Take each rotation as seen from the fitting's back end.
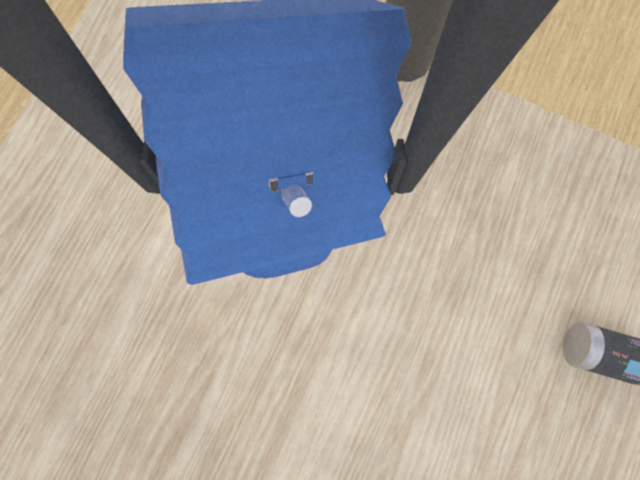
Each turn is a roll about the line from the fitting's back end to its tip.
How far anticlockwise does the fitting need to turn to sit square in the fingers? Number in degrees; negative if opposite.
-21
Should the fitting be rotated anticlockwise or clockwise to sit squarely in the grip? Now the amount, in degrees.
clockwise, 21°
